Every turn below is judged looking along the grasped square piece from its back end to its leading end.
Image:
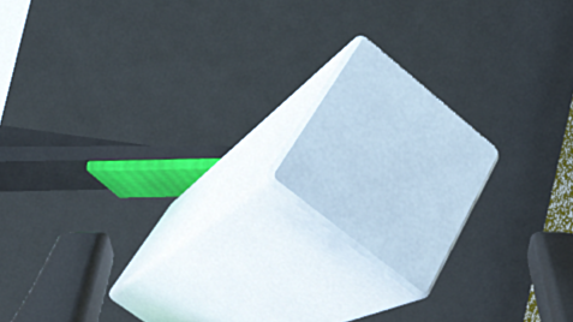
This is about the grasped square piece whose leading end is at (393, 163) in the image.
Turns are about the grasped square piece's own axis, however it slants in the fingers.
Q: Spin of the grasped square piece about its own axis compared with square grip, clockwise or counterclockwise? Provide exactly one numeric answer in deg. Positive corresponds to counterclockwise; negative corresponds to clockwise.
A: 29
